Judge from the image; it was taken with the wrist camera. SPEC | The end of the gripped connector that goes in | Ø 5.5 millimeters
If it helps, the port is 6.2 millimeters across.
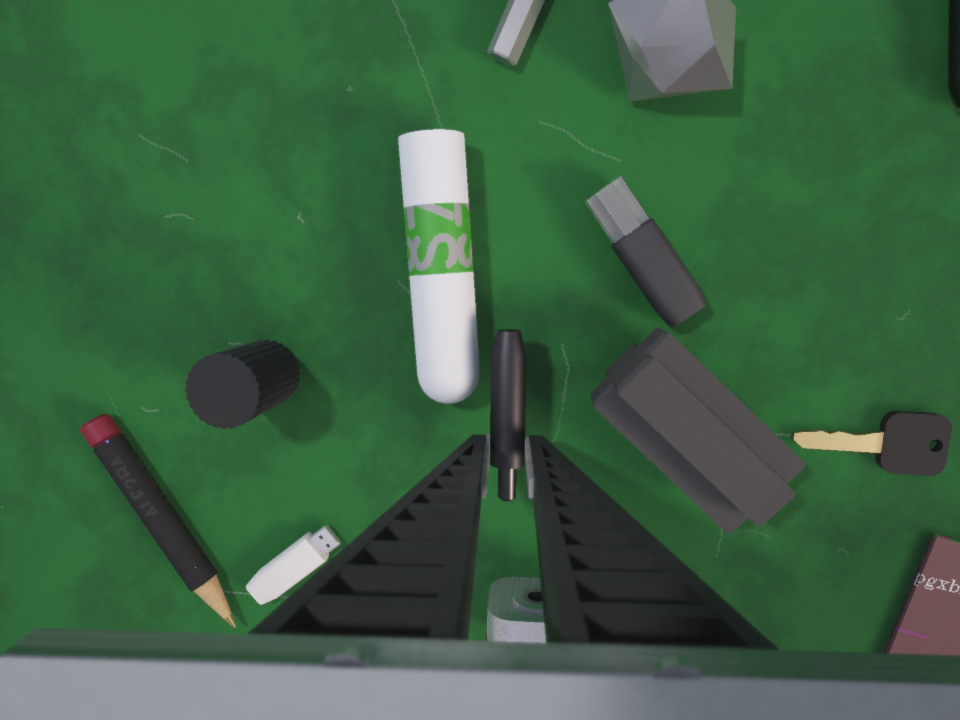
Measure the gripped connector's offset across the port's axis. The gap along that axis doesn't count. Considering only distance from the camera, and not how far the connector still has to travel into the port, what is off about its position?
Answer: It is too close to the camera
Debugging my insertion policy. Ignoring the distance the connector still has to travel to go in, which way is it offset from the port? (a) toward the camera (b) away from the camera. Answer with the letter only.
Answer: a
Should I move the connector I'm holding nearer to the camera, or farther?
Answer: I should move it farther.
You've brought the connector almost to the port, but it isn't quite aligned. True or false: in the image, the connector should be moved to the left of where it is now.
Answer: False
